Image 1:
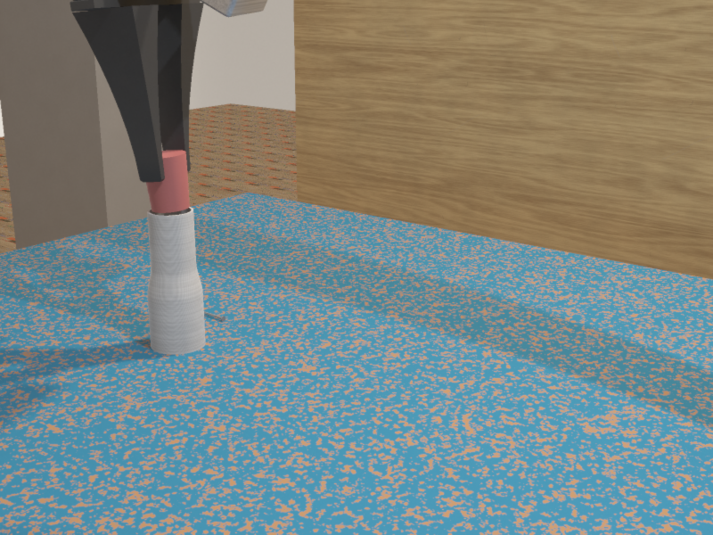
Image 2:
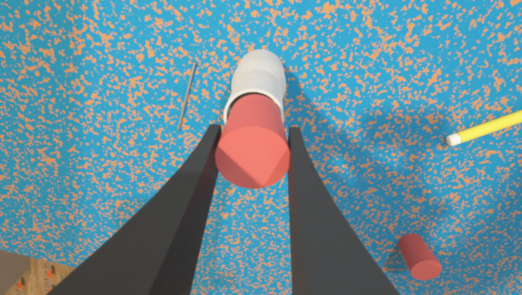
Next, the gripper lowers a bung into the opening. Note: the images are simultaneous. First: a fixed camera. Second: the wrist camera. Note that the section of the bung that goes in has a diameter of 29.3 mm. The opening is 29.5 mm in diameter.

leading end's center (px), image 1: (170, 208)
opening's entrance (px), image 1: (170, 210)
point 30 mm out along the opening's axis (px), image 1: (168, 169)
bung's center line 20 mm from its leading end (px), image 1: (167, 180)
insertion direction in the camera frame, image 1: [0.00, 0.96, 0.29]
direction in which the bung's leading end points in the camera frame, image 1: [0.07, 0.95, 0.29]
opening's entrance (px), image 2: (253, 118)
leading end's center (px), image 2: (255, 118)
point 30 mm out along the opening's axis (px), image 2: (249, 144)
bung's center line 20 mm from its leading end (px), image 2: (254, 137)
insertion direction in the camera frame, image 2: [0.04, -0.47, 0.88]
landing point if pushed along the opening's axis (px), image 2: (255, 116)
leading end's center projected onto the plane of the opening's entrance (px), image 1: (170, 210)
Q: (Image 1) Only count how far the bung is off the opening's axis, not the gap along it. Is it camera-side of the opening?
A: Yes.
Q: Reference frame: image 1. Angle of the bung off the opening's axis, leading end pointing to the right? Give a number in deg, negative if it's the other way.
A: 4.1
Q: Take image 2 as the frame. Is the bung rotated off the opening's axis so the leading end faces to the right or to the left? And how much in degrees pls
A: 2.0 degrees left
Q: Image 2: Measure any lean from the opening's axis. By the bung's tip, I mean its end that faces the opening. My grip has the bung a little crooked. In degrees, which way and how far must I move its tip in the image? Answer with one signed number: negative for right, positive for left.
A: -2.0°
